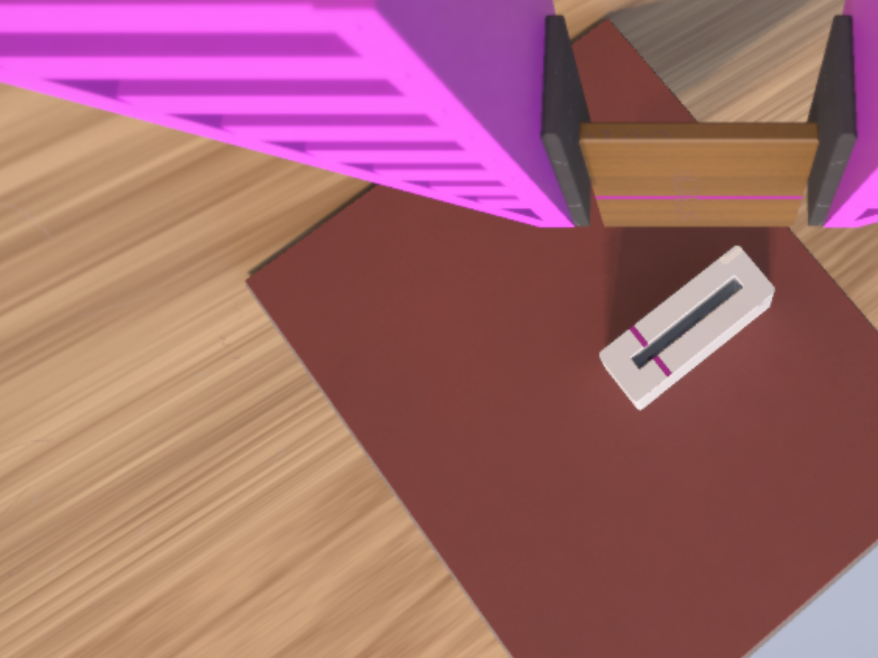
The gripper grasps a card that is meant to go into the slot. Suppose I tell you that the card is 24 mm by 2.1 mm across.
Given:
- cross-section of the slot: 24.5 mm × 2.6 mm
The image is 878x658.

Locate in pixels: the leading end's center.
[698, 219]

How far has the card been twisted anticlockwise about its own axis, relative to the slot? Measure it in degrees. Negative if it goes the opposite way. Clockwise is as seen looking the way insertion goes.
-39

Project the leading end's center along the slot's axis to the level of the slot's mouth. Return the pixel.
[698, 319]

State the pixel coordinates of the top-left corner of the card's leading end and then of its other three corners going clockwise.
[604, 211], [793, 211], [793, 226], [604, 226]

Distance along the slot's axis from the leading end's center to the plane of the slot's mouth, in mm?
Unclear when looking along the axis: probably 59 to 81 mm. A side view would help.

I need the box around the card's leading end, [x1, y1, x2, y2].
[604, 211, 793, 226]

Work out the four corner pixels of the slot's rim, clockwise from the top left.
[630, 357], [734, 276], [743, 286], [639, 368]

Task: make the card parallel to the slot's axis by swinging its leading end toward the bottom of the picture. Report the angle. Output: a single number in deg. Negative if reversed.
0

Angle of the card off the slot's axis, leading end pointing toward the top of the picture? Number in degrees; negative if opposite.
0

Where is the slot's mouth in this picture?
[687, 321]

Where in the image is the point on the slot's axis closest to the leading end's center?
[682, 222]

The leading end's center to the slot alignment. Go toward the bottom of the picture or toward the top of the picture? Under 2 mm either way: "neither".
neither

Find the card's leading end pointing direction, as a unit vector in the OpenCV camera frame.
[0.00, 0.28, 0.96]
